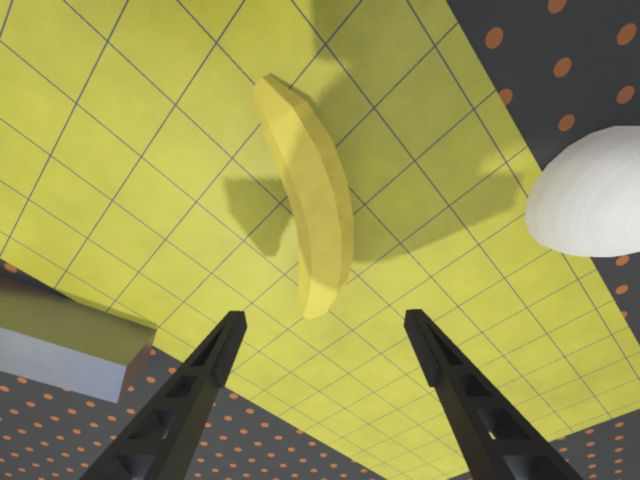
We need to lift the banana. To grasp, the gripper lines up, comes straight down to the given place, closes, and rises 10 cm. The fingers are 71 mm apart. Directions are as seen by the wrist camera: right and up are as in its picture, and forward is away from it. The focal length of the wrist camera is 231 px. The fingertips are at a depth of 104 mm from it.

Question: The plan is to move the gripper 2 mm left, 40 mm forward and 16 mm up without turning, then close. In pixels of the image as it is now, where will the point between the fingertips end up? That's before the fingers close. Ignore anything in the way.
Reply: (320, 270)

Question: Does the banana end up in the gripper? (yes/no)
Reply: yes

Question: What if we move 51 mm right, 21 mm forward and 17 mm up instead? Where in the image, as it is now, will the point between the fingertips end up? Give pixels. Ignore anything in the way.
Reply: (417, 272)

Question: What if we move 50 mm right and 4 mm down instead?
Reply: (436, 327)

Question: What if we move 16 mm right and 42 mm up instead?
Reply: (360, 225)

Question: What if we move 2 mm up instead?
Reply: (324, 314)

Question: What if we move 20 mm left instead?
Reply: (281, 318)

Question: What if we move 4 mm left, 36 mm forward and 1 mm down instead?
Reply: (316, 298)

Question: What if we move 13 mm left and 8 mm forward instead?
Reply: (296, 312)

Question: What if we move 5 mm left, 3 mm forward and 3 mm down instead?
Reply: (313, 322)
